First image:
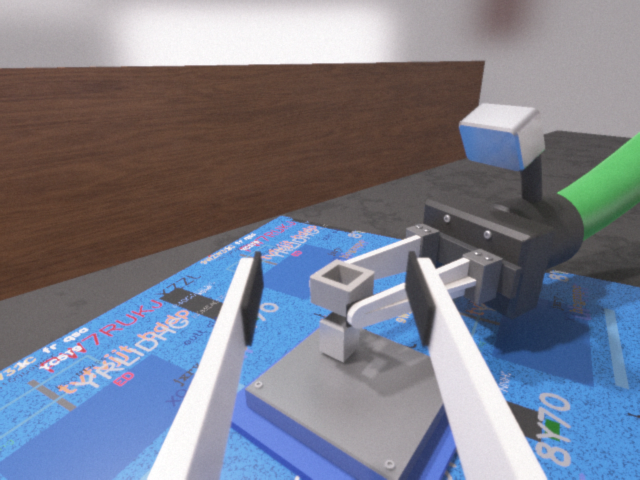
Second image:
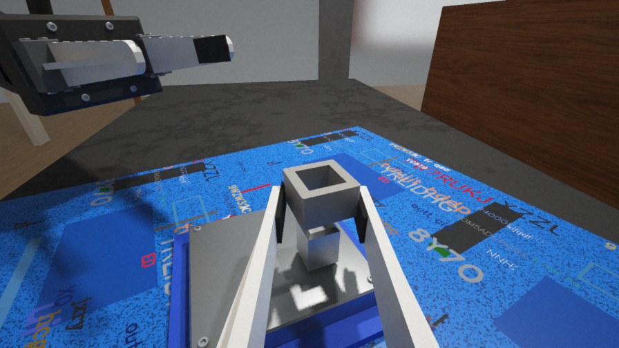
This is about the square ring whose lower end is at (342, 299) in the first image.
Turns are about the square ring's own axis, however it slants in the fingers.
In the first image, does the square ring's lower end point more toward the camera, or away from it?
away

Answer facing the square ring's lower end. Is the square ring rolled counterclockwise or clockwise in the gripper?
clockwise
